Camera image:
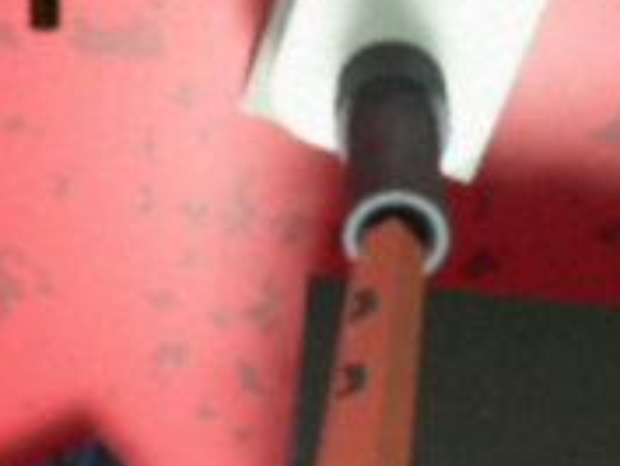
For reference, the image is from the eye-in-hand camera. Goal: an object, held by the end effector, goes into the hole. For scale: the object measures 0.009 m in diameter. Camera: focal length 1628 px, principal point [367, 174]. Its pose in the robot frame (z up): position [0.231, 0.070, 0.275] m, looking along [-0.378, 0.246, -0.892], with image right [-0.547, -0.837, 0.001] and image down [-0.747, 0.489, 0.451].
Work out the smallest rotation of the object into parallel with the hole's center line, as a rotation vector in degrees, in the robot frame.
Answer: [0, -7, 0]
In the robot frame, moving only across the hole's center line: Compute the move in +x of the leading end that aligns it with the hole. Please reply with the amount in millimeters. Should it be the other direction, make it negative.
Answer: -6.4
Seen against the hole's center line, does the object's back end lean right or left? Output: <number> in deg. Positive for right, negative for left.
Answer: -4
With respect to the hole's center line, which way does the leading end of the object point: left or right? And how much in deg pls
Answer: Right, 4°
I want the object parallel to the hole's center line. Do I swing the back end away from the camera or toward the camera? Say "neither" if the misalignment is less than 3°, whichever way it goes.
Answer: Away
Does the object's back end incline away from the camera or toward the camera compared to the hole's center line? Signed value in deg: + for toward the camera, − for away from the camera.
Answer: 6
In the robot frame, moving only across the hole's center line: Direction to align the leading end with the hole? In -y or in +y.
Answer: +y
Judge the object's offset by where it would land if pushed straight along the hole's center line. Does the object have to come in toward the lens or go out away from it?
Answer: out
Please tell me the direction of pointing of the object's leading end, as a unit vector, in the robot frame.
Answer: [-0.12, 0.00, -0.99]
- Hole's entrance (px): [396, 238]
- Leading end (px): [394, 221]
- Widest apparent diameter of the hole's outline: 70 px
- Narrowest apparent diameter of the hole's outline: 61 px
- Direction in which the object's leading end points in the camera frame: [0.07, -0.36, 0.93]
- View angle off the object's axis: 23°
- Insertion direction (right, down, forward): [0.00, -0.45, 0.89]
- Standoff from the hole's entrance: 8.7 mm
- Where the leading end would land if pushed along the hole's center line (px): [393, 190]
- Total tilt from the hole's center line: 7°
